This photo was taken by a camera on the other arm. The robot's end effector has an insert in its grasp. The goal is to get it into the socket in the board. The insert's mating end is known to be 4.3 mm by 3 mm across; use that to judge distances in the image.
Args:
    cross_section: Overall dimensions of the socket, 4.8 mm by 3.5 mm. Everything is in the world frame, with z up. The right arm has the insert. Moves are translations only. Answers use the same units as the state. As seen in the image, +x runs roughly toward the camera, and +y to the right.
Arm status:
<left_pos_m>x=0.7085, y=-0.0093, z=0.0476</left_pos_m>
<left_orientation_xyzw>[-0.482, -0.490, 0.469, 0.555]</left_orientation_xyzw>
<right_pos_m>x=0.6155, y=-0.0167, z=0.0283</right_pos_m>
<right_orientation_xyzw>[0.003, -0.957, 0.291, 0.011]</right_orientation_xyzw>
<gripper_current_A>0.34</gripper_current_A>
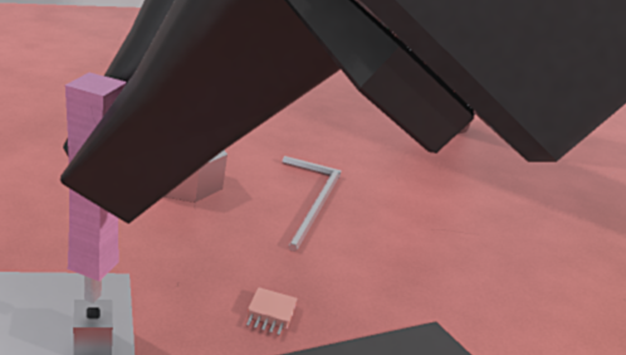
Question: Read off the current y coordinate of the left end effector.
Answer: -0.0093
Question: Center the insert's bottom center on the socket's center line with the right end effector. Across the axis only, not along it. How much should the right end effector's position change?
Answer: x=0.0014, y=0.0002, z=0.0000
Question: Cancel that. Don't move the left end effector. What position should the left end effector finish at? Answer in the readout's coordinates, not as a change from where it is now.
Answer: x=0.7085, y=-0.0093, z=0.0476
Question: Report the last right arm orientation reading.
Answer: [0.003, -0.957, 0.291, 0.011]
